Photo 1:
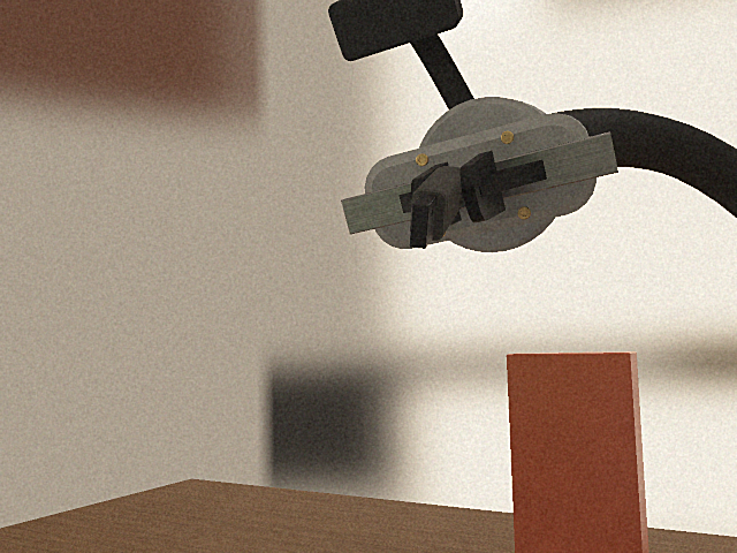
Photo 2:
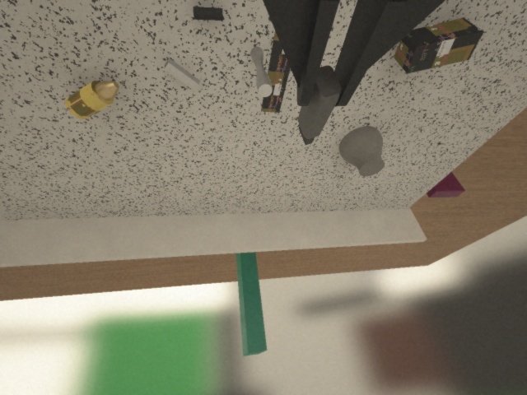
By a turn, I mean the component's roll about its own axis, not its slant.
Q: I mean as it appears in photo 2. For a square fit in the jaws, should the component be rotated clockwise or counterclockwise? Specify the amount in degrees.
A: 20° clockwise
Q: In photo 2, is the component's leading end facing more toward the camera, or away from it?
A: away
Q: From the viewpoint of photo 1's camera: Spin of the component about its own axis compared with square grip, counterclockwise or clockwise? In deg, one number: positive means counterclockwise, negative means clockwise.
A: -20
